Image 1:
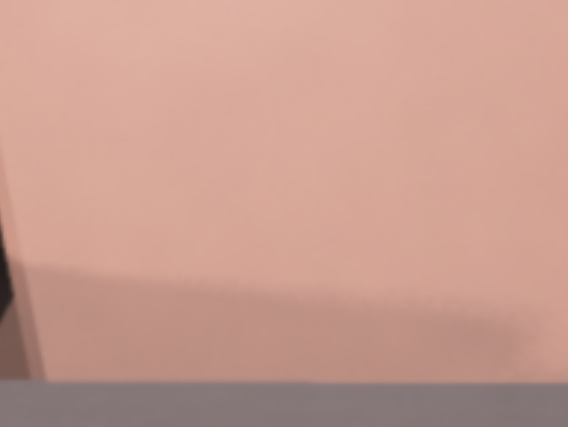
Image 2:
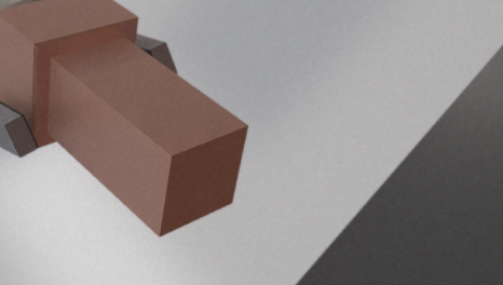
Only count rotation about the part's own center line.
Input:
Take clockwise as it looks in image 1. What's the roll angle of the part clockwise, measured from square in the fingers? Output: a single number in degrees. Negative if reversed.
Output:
-17

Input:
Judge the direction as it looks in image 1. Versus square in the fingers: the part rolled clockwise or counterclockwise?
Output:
Counterclockwise

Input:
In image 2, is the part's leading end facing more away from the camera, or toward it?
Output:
Toward

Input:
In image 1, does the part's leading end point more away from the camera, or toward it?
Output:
Away
